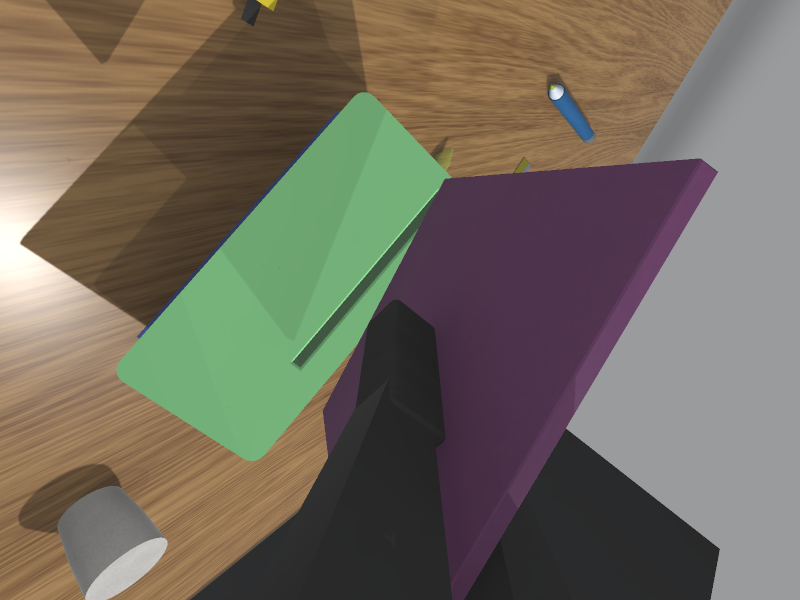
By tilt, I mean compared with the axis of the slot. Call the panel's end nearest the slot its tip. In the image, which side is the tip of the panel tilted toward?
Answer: Right
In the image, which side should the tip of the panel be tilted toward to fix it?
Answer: Left
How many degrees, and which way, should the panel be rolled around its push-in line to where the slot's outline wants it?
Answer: 14° clockwise.
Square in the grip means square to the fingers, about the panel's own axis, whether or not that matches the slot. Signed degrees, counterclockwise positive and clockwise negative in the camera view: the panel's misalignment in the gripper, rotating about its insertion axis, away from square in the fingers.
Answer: 12°
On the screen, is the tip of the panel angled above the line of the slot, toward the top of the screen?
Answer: Yes
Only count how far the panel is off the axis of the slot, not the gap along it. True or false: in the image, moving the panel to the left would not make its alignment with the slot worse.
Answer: False
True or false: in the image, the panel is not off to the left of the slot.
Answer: False
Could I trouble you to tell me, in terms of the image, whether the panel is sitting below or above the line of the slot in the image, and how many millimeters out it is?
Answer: Below, 3.2 mm
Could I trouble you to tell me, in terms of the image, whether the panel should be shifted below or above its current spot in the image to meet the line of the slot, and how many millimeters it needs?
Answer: Above, 3.2 mm
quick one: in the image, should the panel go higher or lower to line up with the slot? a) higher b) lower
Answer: a
